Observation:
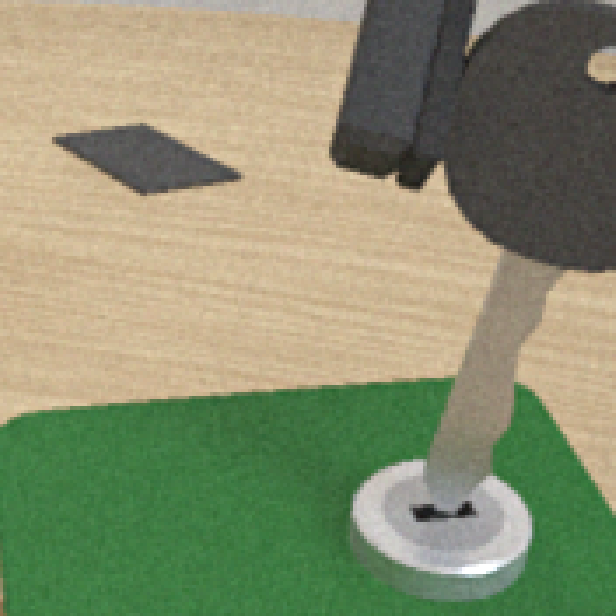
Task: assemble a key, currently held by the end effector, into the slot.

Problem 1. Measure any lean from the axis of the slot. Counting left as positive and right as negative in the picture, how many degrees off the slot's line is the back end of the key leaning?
-10°

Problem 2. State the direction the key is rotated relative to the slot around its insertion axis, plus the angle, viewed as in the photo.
clockwise, 19°

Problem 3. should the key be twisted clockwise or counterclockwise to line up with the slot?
counterclockwise
